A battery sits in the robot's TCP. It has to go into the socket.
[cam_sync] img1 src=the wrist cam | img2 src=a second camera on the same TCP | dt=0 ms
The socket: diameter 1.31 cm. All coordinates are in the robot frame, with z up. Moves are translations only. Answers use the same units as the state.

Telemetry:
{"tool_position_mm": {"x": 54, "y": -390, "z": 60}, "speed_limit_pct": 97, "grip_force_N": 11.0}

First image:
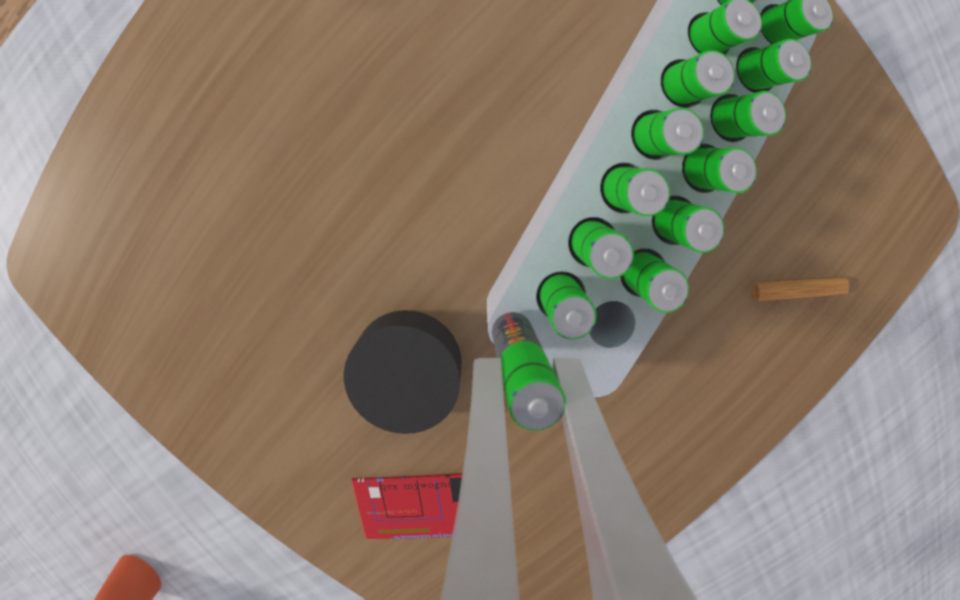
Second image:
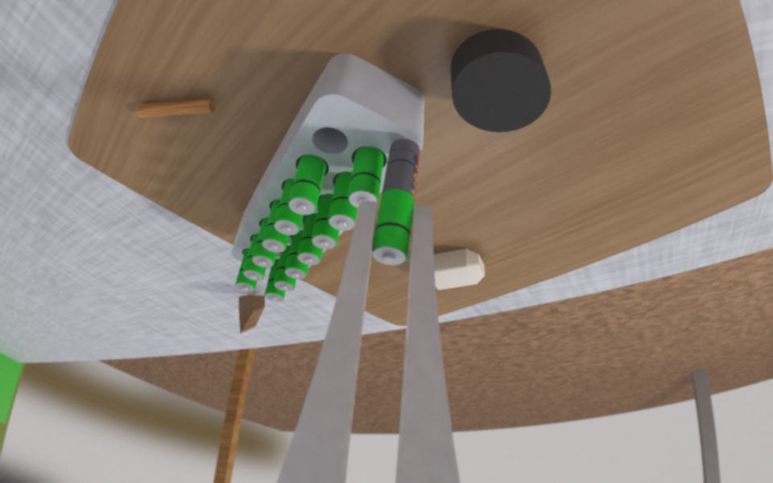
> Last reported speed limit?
97%
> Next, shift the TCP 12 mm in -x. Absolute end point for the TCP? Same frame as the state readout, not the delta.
{"x": 42, "y": -390, "z": 60}
